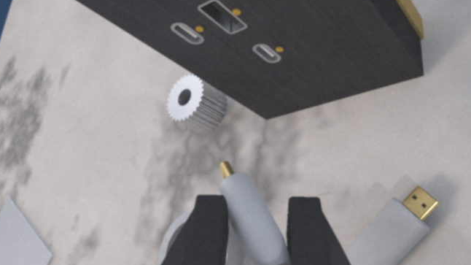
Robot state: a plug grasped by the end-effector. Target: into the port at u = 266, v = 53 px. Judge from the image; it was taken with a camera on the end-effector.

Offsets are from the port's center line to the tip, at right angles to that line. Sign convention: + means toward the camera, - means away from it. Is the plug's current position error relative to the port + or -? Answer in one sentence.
The error is +.
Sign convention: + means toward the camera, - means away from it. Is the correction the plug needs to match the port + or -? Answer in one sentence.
The correction is -.
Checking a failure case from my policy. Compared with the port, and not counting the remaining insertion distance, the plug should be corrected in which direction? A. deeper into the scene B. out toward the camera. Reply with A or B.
A
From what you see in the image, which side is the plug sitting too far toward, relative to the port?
The left
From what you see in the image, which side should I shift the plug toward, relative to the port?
The right
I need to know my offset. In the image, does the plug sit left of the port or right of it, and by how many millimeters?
Left of it, 10.2 mm
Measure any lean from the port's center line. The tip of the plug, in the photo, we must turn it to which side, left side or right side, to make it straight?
right
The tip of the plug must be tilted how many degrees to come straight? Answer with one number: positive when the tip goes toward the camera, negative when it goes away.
+25°
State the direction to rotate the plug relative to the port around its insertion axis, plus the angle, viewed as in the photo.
counterclockwise, 36°
